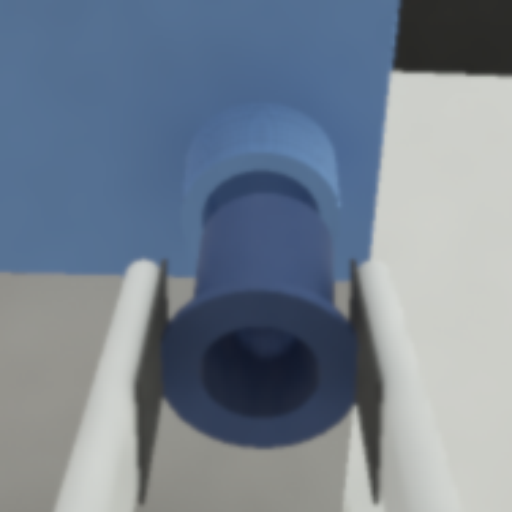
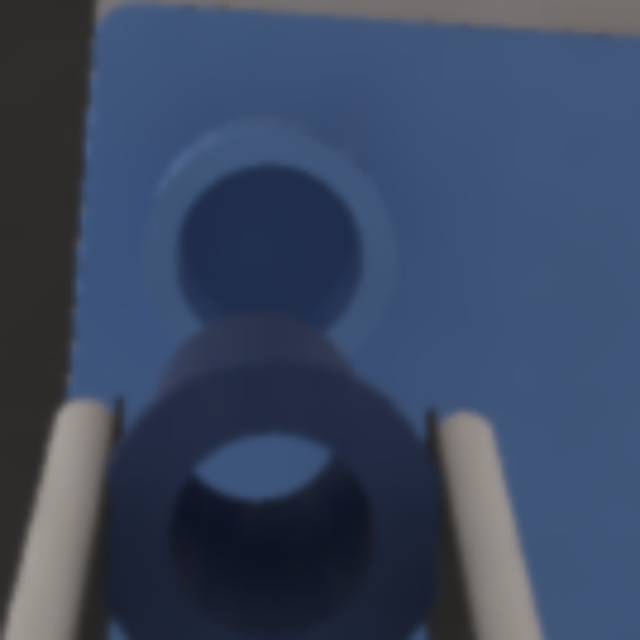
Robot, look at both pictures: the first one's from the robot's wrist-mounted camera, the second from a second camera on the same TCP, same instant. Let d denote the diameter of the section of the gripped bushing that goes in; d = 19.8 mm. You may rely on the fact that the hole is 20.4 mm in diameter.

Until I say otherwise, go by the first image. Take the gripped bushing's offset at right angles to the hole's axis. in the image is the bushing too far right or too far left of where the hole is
too far right

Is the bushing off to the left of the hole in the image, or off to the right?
It's off to the right.

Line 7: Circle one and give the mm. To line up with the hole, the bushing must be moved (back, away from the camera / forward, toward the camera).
Back, away from the camera, 10.6 mm

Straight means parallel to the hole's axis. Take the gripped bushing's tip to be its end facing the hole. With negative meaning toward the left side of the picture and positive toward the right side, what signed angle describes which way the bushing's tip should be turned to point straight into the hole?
-2.0°

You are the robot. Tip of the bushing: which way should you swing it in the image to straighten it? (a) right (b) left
b
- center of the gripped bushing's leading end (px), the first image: (266, 249)
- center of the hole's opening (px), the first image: (260, 220)
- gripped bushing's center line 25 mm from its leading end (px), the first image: (260, 359)
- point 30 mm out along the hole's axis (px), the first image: (260, 335)
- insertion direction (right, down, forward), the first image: [0.00, -0.57, 0.82]
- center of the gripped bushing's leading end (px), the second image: (258, 417)
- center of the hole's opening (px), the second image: (269, 258)
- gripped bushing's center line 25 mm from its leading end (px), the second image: (270, 521)
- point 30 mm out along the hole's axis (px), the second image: (272, 323)
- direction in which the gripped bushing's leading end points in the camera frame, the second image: [-0.05, -0.02, 1.00]
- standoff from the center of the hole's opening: 22.7 mm
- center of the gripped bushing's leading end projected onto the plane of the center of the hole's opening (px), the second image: (257, 355)
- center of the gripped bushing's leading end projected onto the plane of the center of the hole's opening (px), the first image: (266, 168)
